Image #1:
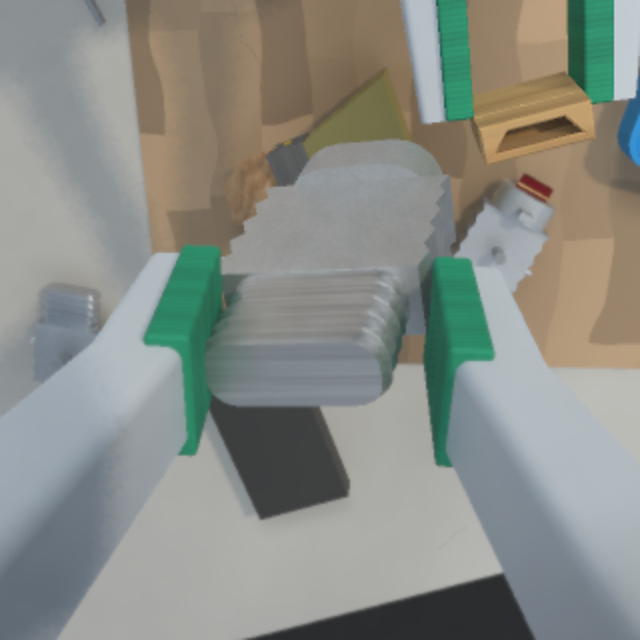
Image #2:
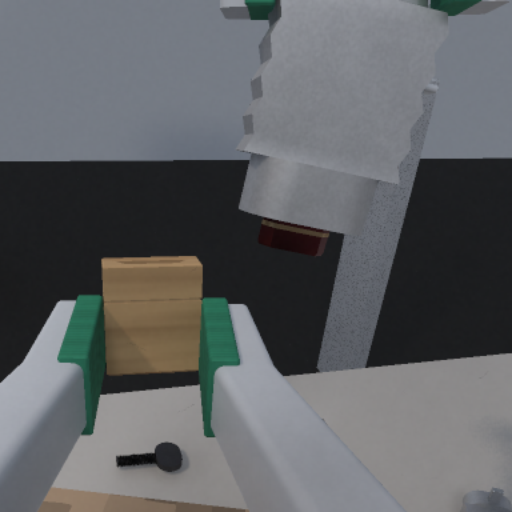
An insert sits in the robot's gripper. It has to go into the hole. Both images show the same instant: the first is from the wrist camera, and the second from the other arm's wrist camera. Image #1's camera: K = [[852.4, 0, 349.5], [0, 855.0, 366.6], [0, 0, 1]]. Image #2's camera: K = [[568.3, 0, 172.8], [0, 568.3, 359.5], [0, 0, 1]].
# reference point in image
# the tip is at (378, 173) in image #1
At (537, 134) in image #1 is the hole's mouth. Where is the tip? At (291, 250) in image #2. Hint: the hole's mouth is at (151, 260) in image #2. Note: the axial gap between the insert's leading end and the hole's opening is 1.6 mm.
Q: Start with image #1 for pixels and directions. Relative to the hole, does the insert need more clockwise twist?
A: No.
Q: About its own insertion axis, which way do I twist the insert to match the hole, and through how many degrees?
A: Counterclockwise, through 6.4 degrees.
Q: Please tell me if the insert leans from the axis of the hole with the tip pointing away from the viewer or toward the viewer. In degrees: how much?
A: toward, 1.2°
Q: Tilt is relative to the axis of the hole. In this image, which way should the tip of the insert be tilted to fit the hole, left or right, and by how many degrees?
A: Left, 11.4 degrees
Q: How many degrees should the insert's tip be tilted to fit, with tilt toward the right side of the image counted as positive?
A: -11.4°
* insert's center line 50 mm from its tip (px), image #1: (317, 313)
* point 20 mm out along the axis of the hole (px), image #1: (557, 167)
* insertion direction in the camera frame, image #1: [0.02, -0.51, 0.86]
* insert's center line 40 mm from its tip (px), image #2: (347, 45)
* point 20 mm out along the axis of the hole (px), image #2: (150, 160)
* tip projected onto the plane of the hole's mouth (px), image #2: (290, 258)
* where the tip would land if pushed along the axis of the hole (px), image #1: (377, 171)
